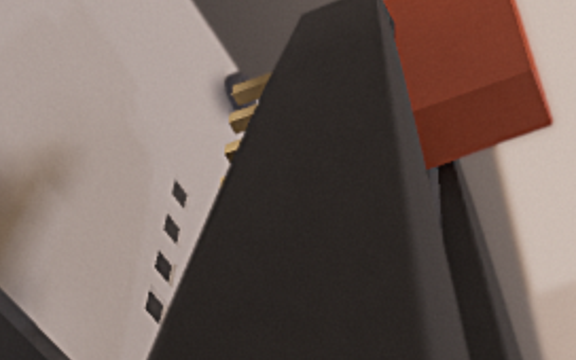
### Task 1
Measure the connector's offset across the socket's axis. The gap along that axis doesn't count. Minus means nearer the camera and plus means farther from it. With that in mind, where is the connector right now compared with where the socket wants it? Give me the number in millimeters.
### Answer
-1.5 mm
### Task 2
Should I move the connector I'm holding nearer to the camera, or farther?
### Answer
I should move it farther.
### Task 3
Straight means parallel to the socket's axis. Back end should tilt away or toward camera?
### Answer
toward
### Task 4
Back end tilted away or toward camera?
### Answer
away
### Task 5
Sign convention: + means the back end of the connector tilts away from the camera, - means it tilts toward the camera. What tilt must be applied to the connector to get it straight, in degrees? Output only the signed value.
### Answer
-6
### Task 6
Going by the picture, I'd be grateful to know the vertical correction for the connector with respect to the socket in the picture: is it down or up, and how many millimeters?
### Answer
Down, 7.7 mm
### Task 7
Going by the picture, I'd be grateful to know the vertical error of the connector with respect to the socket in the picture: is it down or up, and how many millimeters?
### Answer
Up, 7.7 mm
